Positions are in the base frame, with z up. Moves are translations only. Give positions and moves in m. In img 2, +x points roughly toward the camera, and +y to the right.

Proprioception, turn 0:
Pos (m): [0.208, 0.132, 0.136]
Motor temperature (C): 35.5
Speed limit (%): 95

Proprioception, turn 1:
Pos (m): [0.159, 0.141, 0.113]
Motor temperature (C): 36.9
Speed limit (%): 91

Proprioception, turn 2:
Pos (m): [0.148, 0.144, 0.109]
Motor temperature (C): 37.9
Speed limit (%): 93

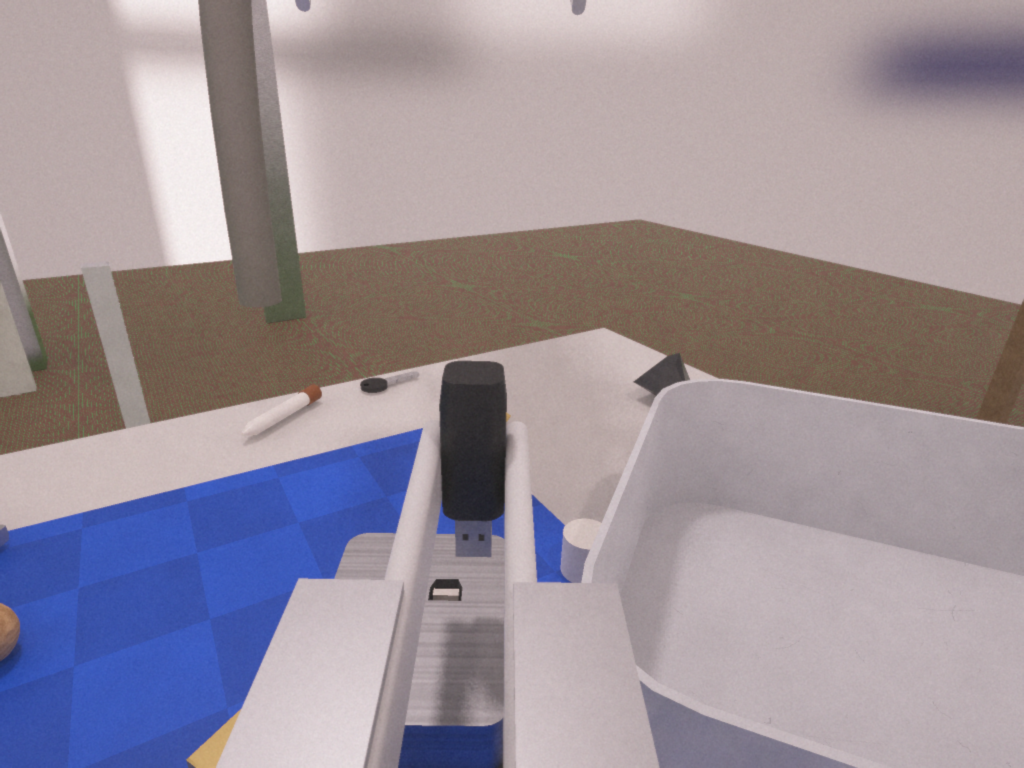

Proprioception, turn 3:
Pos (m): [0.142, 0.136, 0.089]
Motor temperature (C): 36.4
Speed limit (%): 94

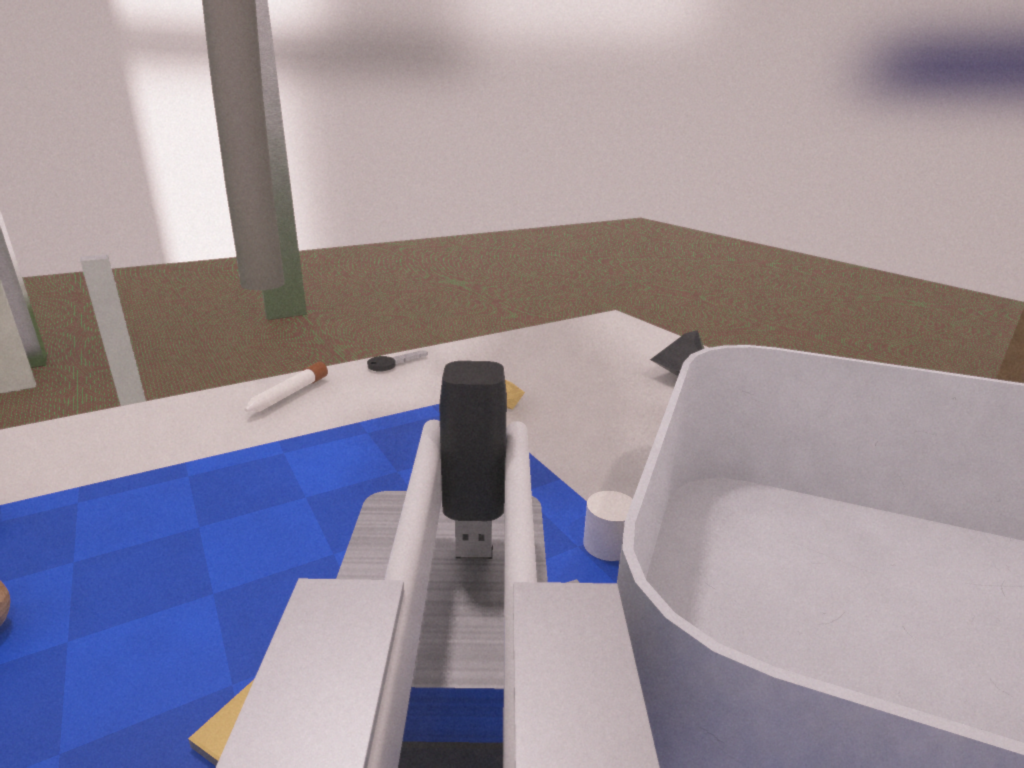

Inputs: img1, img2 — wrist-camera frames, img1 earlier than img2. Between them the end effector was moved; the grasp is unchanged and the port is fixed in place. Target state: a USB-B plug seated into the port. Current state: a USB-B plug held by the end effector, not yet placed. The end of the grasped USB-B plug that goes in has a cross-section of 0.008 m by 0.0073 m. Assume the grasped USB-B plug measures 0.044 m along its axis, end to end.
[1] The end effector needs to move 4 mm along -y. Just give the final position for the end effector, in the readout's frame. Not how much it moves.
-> [0.142, 0.132, 0.089]
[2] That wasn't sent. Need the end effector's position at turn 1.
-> [0.159, 0.141, 0.113]
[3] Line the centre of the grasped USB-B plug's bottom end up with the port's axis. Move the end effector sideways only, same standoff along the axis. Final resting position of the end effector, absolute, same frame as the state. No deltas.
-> [0.142, 0.136, 0.089]
